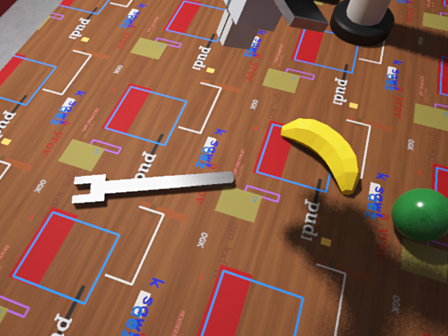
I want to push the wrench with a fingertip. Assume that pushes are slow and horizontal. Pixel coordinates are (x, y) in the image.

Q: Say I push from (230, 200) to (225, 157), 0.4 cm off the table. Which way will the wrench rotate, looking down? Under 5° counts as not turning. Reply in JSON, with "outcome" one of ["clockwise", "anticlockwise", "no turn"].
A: {"outcome": "anticlockwise"}
